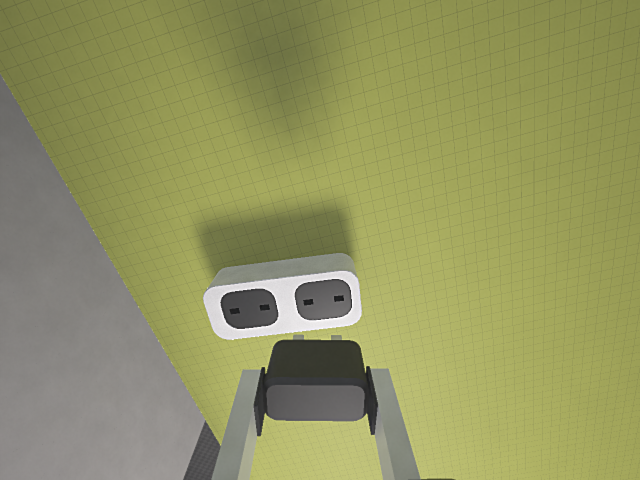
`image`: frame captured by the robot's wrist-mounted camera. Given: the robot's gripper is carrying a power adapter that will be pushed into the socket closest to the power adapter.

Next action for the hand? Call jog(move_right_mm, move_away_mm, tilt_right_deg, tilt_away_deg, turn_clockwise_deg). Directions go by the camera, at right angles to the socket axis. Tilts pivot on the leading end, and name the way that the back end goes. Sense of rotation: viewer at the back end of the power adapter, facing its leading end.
jog(4.5, -0.2, 1, 5, -8)
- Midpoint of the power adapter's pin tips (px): (317, 337)
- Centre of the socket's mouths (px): (323, 300)
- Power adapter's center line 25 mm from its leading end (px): (316, 364)
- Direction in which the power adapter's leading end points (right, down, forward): [0.01, -0.30, 0.95]
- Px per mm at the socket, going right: 1.4
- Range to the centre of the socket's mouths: 22.1 cm
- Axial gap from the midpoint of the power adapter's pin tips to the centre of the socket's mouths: 4.09 cm
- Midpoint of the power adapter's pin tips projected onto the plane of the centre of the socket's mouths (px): (317, 300)
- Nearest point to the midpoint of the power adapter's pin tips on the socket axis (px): (325, 336)
